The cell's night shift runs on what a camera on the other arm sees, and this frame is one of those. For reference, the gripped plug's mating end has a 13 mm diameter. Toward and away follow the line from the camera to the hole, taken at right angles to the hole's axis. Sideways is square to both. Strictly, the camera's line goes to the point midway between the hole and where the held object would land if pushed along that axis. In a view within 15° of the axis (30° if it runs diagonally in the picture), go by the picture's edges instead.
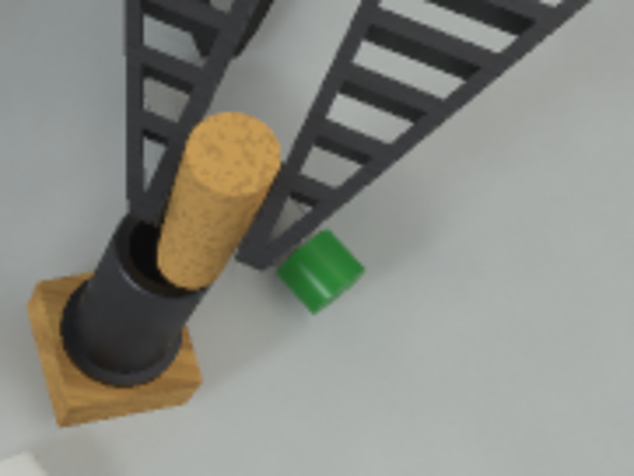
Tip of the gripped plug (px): (190, 257)
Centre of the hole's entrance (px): (169, 248)
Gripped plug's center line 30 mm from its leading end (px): (225, 173)
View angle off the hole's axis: 27°
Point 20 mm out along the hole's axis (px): (198, 198)
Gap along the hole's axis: 5 mm
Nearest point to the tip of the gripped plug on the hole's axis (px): (175, 236)
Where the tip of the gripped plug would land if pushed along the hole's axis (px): (183, 268)
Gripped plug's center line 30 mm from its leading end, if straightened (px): (239, 180)

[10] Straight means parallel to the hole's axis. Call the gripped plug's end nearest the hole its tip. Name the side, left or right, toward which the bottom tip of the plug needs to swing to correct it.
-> left

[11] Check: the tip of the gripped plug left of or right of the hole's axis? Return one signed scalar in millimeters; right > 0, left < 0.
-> +4

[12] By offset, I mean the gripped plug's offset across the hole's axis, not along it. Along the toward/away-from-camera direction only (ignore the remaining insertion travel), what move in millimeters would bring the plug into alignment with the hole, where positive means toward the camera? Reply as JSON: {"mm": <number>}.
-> {"mm": -2}

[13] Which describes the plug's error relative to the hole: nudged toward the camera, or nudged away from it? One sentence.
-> It's nudged toward the camera.
